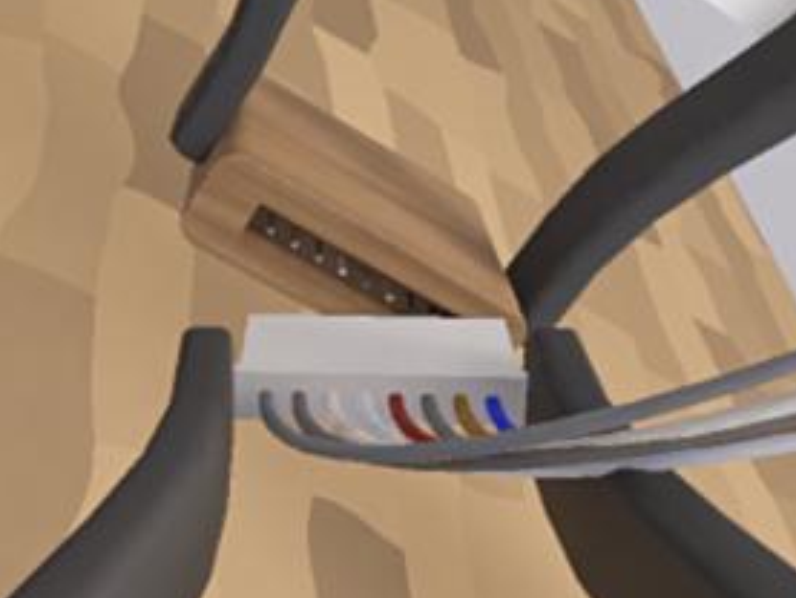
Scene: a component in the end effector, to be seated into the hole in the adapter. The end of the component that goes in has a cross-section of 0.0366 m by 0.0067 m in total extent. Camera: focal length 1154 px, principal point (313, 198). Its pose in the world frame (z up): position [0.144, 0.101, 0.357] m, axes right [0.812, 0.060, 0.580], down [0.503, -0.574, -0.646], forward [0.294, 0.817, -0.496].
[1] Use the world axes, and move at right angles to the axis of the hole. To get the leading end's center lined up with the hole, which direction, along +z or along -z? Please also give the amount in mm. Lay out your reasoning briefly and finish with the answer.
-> Move right ≈ -2.0 mm, along [0.73, 0.10, 0.67]
Move to the far side ≈ -6.1 mm, along [0.68, -0.22, -0.70]
z: -2.0 × 0.67 + -6.1 × -0.7 = 2.9 mm
Answer: 2.9 mm +z

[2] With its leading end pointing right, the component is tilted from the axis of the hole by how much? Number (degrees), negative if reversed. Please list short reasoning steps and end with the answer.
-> Leading end at (375, 337)
10 mm back along its center line: (377, 369)
If it were straight, that would be at (380, 372)
The difference has a component of 2.6 px left
At about 7.3 px/mm, that's 2.6 / 7.3 = 0.4 mm
Its tail end leans asin(0.4 / 10) = 2° that way, so its leading end points right
Answer: 2

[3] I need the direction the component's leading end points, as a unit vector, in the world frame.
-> [0.13, 0.96, -0.24]

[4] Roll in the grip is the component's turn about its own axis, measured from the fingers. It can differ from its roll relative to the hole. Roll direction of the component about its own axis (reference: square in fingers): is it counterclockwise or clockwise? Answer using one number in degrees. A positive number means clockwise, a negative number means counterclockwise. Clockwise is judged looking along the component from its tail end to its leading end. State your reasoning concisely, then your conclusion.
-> Across its leading end, its midline runs from (249, 334) to (501, 339)
Square in the fingers, that would run from (249, 334) to (501, 339)
So it's rolled about 0°
Answer: 0

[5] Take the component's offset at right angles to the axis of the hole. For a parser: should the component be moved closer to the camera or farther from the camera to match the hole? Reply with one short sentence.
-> It should be moved closer to the camera.

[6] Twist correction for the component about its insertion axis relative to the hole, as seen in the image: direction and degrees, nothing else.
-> clockwise 31°

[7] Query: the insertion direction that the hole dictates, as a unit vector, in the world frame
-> [0.07, 0.97, -0.23]

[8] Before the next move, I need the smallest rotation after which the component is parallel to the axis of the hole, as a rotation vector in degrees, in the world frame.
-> [1, 1, 3]
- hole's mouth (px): (355, 282)
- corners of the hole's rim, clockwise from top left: (260, 202), (471, 322), (444, 358), (234, 241)
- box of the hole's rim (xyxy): [234, 202, 471, 358]
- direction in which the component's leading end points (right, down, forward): [0.03, -0.33, 0.94]
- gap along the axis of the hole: 6.2 mm
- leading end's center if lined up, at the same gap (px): (357, 301)
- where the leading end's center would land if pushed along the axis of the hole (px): (372, 317)
